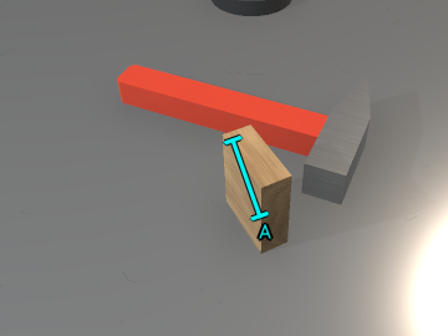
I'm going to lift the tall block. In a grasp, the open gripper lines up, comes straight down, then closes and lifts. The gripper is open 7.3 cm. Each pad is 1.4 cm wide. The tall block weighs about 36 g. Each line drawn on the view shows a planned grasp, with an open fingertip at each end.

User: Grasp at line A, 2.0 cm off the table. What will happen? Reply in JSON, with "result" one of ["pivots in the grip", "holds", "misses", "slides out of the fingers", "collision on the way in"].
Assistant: {"result": "collision on the way in"}
